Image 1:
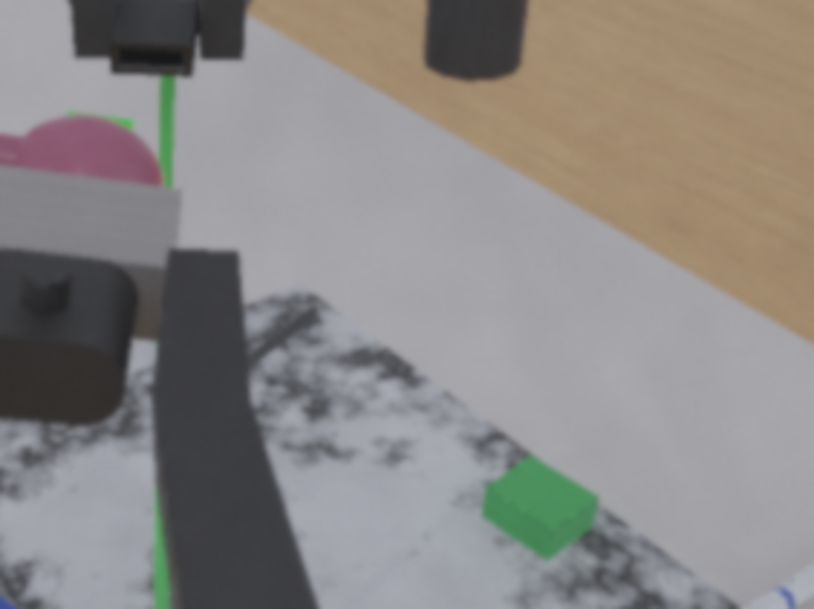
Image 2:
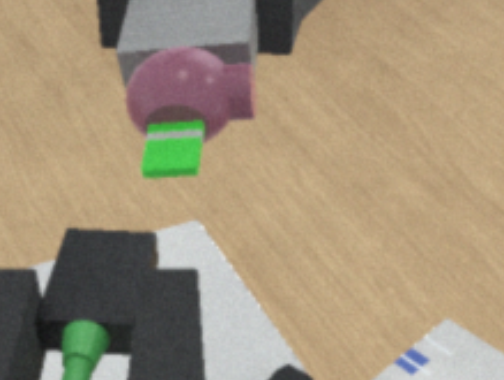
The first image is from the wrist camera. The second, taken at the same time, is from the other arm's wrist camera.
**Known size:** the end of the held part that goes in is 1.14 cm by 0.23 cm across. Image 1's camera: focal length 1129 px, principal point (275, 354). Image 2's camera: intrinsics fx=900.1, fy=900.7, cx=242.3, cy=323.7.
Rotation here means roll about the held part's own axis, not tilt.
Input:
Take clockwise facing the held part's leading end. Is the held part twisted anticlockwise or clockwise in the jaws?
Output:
anticlockwise
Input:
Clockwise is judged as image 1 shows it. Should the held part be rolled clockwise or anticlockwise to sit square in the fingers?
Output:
anticlockwise
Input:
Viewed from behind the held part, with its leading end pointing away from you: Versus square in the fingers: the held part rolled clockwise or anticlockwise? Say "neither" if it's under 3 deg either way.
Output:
clockwise
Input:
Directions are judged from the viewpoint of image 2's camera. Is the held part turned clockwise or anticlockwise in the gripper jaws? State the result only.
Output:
anticlockwise
